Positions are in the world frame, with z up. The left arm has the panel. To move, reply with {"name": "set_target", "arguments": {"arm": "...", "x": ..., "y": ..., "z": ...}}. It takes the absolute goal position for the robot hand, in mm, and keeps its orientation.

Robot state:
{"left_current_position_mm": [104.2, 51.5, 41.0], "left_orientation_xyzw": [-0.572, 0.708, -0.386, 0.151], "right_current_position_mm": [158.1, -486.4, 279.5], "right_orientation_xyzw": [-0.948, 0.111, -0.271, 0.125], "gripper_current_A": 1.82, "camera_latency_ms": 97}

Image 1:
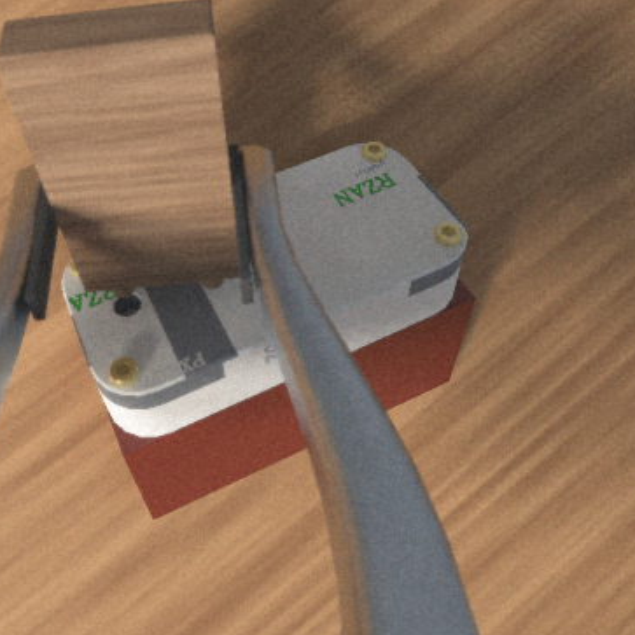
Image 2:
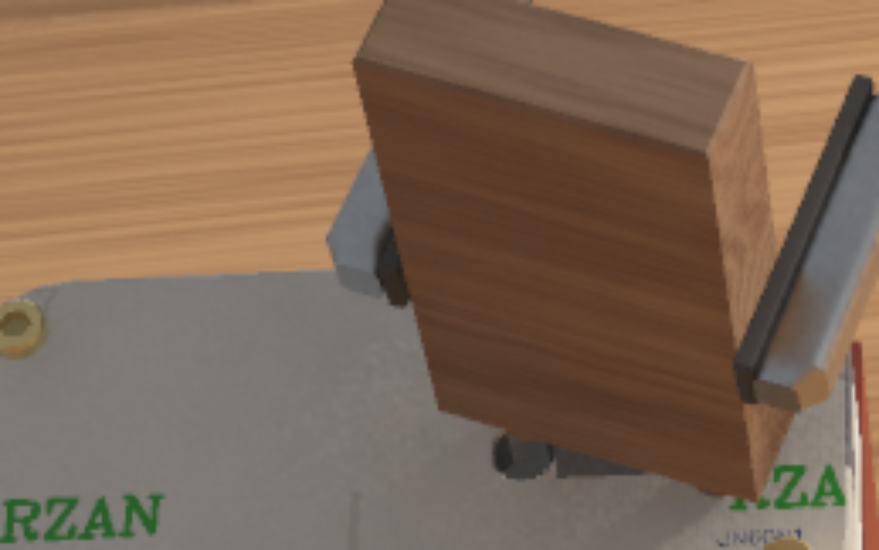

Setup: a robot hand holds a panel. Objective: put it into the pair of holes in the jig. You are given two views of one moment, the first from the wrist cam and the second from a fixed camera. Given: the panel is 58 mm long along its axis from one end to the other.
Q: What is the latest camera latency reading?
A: 97 ms
